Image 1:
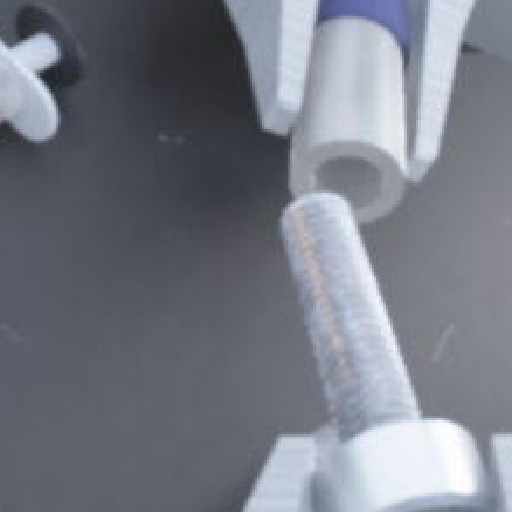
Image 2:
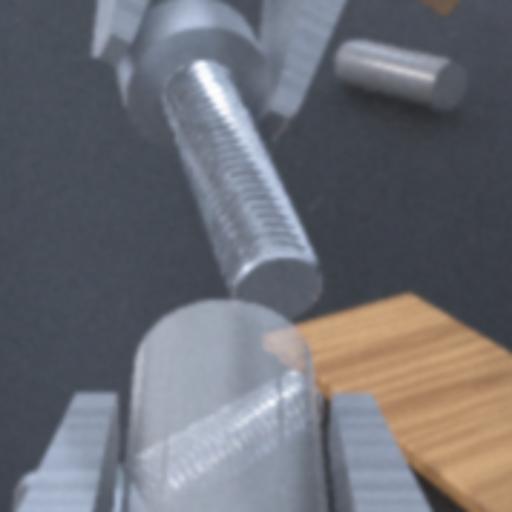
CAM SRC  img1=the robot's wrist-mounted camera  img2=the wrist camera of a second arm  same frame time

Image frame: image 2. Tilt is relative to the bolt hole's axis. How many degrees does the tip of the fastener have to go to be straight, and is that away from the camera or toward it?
7°, toward the camera

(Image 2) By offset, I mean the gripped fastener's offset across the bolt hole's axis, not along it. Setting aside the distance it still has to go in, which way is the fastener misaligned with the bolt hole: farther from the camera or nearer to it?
Nearer

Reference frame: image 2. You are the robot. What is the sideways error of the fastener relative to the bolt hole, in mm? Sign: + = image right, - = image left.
+6.7 mm

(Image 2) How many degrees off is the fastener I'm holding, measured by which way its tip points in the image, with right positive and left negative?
12°
